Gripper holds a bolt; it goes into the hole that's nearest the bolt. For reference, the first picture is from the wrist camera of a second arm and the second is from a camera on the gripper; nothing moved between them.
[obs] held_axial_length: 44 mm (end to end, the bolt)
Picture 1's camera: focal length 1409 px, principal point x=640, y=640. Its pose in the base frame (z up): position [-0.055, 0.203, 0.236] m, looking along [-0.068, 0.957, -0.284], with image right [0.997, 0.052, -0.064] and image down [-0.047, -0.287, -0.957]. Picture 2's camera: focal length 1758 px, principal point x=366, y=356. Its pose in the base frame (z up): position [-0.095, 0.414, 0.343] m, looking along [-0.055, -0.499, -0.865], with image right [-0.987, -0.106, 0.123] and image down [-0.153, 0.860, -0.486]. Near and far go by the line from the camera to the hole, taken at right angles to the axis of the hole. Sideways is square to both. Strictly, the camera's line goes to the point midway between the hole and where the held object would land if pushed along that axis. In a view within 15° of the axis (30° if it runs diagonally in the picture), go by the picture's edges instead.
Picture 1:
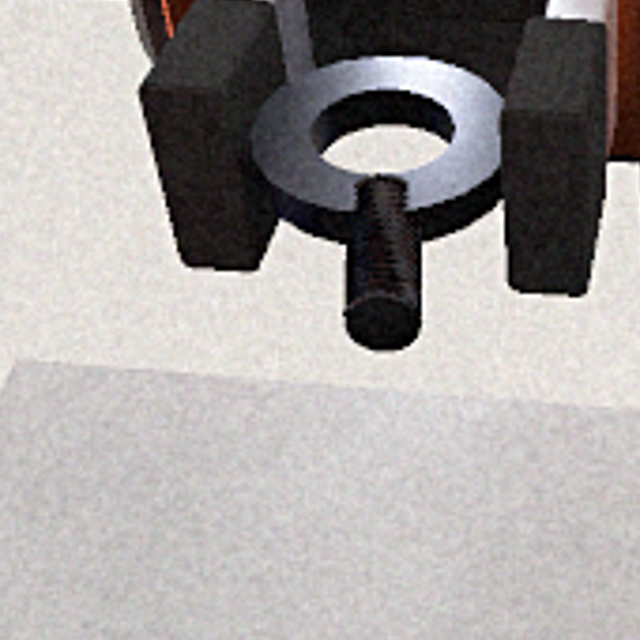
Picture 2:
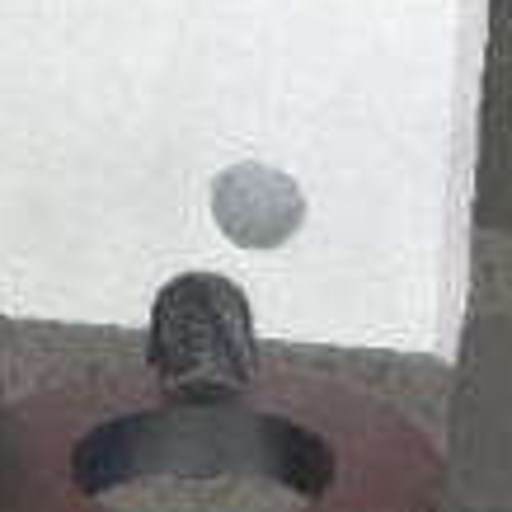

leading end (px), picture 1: x=382, y=325
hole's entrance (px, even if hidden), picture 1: x=324, y=552
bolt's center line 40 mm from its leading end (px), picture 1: x=386, y=94
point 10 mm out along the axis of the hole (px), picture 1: x=348, y=469
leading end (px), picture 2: x=201, y=316
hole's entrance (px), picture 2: x=255, y=212
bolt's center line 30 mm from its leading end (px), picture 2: x=202, y=501
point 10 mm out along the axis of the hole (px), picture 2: x=237, y=248
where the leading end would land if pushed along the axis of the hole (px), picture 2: x=258, y=201
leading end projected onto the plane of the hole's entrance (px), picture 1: x=319, y=544

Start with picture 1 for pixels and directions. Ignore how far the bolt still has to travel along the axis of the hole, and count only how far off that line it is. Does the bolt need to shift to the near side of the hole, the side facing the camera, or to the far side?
far

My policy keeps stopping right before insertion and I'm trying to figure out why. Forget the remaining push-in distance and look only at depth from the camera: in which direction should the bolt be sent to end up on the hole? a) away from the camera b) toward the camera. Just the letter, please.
a

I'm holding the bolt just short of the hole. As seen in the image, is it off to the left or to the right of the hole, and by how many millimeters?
To the left, 0.6 mm

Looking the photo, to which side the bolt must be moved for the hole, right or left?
Right
